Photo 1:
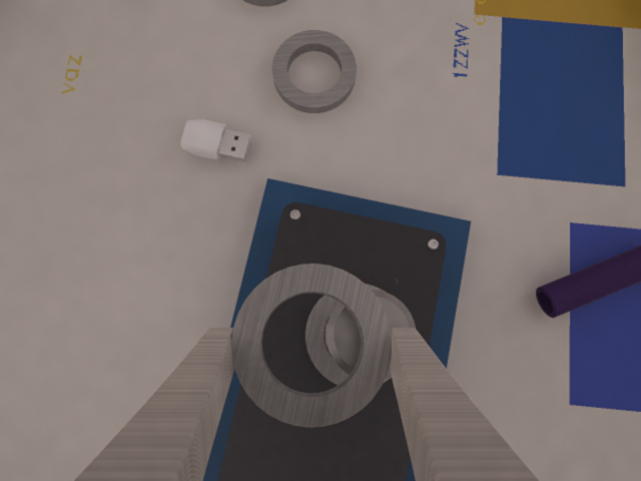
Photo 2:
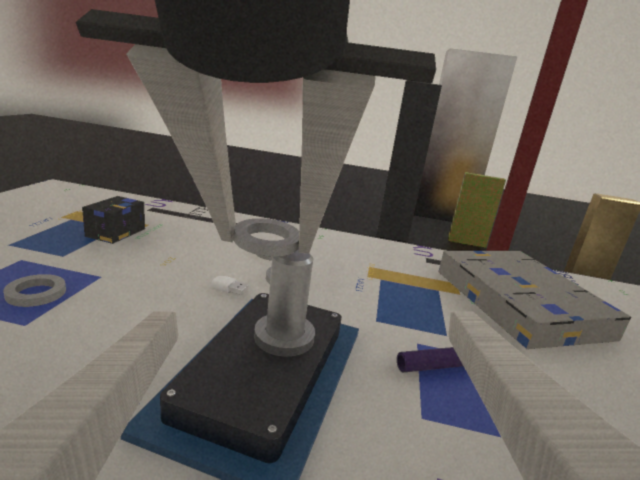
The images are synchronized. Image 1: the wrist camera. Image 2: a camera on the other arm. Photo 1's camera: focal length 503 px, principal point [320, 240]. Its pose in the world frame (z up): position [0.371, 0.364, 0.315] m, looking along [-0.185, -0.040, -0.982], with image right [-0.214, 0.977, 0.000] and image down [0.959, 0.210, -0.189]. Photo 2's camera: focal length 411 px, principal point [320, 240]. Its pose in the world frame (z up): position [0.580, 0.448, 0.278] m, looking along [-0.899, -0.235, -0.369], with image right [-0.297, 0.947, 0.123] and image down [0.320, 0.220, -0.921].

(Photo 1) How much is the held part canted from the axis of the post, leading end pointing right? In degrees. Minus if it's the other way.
-3
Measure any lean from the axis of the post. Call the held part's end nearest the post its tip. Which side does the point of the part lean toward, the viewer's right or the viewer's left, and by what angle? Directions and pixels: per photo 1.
The viewer's left, 3°
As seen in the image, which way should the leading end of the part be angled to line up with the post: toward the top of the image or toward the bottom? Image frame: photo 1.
bottom
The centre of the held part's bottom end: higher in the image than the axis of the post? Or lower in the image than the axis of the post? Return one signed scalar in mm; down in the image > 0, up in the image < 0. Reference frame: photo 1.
2.0
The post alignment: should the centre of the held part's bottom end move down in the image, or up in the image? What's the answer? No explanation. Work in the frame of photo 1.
Up
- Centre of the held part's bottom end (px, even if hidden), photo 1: [311, 342]
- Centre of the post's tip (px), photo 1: [372, 334]
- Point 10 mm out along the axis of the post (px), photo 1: [376, 334]
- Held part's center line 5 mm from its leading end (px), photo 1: [312, 343]
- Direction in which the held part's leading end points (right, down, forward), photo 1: [-0.05, 0.16, 0.99]
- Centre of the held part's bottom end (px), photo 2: [266, 241]
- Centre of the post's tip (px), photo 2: [293, 253]
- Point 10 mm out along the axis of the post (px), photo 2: [295, 238]
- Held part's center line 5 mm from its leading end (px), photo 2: [267, 233]
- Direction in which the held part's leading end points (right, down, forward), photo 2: [-0.17, 0.90, 0.40]
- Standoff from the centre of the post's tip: 6.3 mm
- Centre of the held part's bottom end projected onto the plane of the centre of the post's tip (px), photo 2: [266, 251]
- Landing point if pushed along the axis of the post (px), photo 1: [312, 342]
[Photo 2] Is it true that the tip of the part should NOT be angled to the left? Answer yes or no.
yes
